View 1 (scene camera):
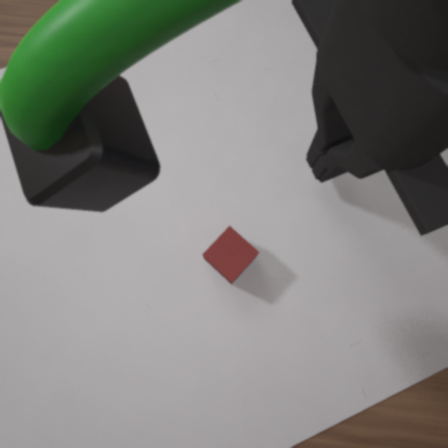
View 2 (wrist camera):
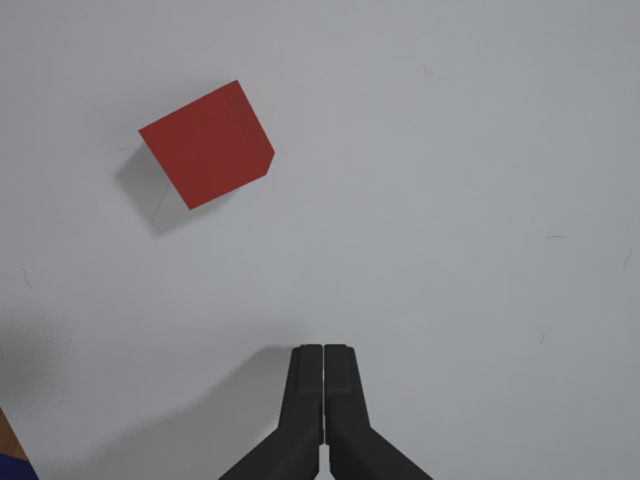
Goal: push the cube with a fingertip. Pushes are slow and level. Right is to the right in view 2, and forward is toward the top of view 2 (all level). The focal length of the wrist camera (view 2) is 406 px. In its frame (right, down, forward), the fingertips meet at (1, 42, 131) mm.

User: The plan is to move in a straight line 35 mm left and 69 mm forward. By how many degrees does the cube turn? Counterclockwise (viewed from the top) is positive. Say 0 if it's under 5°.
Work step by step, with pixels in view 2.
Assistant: The push goes from (323, 370) to (184, 159).
In view 2, it goes mostly up.
The center of mass is at (214, 142). Projected to the push's height, it's at (209, 147).
The push's line passes left of the center of mass.
Pushing up, left of the center of mass, turns it clockwise.
Answer: -26
